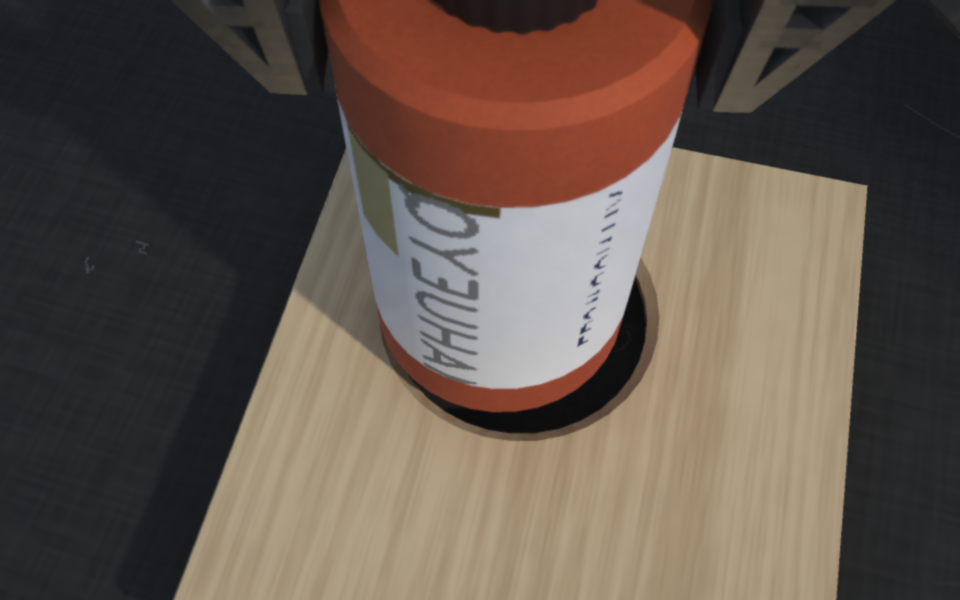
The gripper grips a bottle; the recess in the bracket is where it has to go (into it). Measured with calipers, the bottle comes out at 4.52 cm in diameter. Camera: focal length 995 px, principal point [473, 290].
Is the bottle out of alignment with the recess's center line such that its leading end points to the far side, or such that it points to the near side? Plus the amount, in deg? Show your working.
Leading end at [499, 302]
50 mm back along its center line: [507, 139]
If it were straight, that would be at [507, 139]
The difference has a component of 0.0 px to the far side
At about 5.67 px/mm, that's 0.0 / 5.67 = 0.0 mm
Its back end leans asin(0.0 / 50) = 0° that way
Answer: 0°
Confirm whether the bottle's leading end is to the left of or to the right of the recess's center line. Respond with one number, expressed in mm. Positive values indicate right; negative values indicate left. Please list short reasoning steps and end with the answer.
Leading end at [499, 302], recess at [519, 308]
Gap along the axis ≈ 1.7 mm
Pushed straight in, it lands at [499, 306]
Its miss has a component of 19.5 px left
Scale that way ≈ 5.32 px/mm
Offset = 19.5 / 5.32 = 3.7 mm
Answer: -3.7
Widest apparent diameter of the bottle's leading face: 220 px
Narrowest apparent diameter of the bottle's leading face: 194 px
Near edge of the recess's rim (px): [511, 429]
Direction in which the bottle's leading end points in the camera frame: [0.00, 0.47, 0.88]
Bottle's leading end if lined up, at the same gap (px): [519, 304]
